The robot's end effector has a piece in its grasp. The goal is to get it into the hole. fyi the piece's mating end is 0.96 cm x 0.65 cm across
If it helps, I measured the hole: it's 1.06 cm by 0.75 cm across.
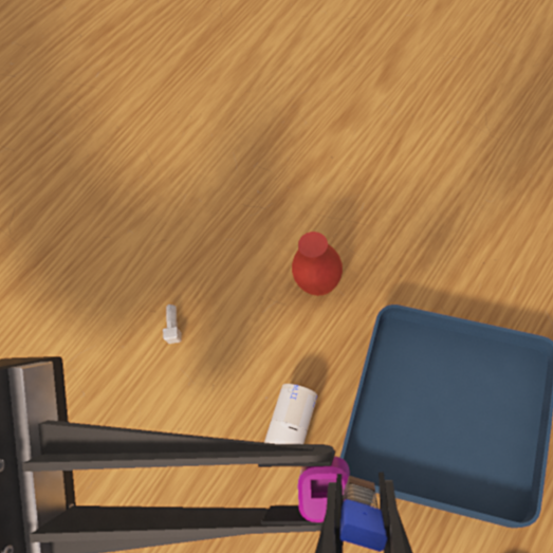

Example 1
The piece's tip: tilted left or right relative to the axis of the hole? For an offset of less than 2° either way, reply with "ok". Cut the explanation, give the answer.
ok

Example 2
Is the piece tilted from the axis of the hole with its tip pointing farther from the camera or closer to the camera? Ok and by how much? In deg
farther, 4°

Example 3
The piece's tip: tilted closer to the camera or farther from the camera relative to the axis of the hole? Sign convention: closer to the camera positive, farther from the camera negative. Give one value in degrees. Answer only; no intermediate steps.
-4

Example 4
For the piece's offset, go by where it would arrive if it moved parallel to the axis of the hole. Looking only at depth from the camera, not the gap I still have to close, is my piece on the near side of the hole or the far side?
It's on the near side.

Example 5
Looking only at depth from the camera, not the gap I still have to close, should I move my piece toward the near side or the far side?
Toward the far side.

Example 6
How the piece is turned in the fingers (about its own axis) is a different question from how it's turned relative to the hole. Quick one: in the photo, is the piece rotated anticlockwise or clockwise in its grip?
It's rotated clockwise in its grip.

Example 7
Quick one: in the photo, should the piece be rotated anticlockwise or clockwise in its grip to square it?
It should be rotated anticlockwise in its grip.

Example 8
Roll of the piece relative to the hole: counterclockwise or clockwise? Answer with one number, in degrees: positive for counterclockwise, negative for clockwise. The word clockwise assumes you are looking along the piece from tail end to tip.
-19

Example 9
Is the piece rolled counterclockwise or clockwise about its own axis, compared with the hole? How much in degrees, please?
clockwise, 19°

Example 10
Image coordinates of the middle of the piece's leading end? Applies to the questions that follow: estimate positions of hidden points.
[358, 487]

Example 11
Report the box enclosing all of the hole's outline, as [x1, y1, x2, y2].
[310, 478, 338, 498]

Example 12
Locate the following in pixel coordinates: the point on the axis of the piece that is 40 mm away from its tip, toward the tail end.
[362, 527]

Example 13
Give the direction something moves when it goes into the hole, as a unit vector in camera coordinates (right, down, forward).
[-0.01, -0.09, 1.00]

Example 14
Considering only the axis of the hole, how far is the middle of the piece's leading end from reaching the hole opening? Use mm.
6.5 mm

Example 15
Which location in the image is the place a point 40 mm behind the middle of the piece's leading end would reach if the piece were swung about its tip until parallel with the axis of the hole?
[362, 536]

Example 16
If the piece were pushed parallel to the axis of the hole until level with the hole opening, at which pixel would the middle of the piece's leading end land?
[358, 481]
